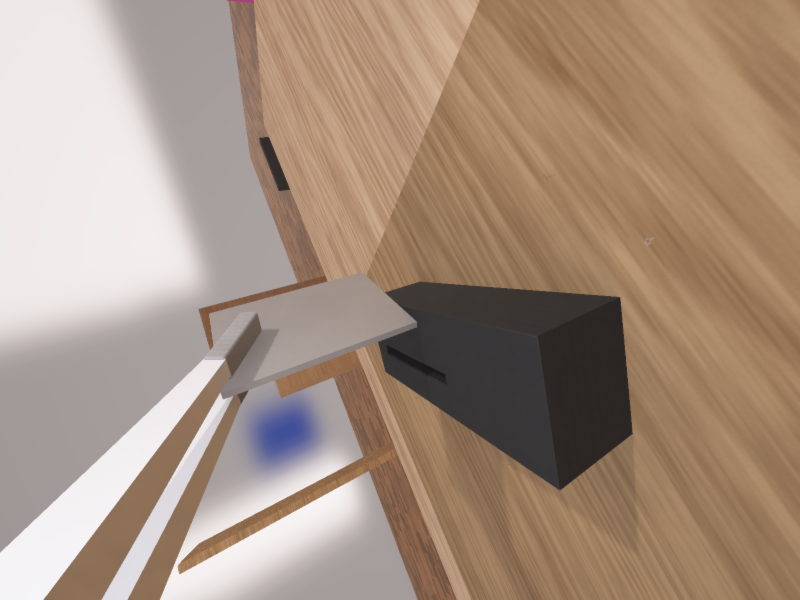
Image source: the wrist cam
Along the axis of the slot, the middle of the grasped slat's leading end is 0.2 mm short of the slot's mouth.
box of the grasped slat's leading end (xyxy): [362, 272, 417, 327]

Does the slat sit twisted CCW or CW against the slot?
It sits twisted 22° CW.

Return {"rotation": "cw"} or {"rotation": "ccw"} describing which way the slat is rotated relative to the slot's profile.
{"rotation": "cw"}

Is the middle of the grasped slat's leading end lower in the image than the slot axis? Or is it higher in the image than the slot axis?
higher

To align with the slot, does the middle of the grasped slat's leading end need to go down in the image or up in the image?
down
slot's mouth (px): (411, 362)
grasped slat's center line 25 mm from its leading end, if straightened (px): (339, 310)
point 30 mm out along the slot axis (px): (354, 385)
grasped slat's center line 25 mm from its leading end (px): (339, 310)
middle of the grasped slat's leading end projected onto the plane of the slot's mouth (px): (386, 296)
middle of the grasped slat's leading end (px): (386, 296)
